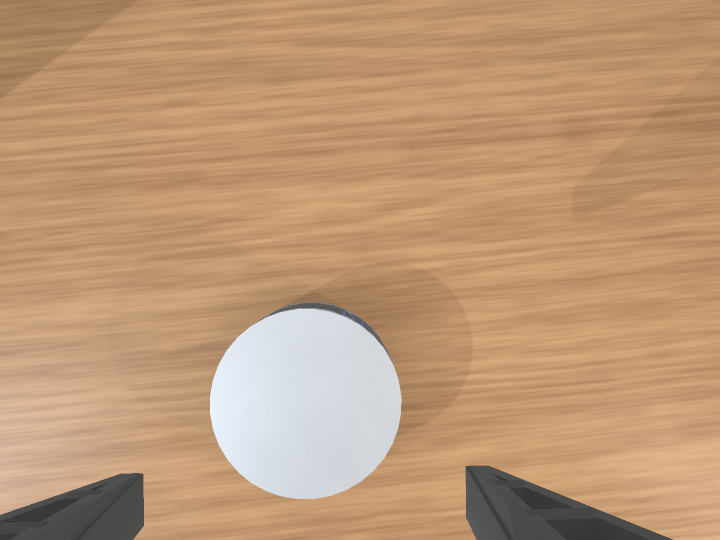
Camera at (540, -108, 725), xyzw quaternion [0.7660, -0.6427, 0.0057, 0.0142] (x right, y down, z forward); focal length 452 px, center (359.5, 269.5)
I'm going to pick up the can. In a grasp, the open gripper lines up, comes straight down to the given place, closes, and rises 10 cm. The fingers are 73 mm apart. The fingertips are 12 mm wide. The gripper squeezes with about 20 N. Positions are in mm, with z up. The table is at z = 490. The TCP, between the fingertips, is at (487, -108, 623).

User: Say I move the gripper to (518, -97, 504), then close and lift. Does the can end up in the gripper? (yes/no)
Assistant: no

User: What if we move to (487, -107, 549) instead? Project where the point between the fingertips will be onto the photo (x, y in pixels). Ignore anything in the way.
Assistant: (321, 398)

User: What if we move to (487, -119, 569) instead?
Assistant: (353, 420)
